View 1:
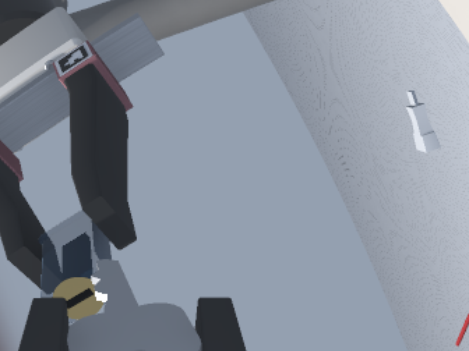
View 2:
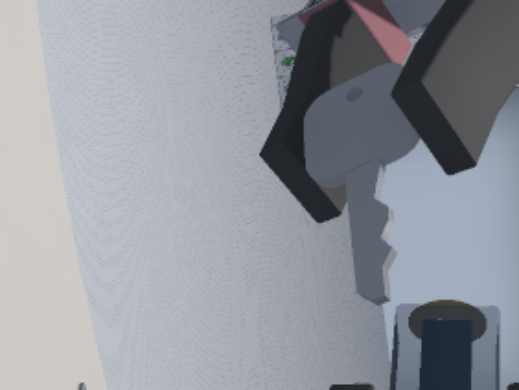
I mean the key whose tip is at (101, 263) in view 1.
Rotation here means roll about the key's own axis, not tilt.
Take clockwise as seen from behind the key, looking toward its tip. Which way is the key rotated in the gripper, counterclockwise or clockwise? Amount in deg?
counterclockwise, 7°

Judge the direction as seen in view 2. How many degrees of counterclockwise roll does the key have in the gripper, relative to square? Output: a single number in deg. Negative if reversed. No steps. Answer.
-7

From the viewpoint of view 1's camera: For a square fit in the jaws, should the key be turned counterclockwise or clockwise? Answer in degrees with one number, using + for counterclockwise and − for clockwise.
-7

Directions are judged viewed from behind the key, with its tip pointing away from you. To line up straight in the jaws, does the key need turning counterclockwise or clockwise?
clockwise
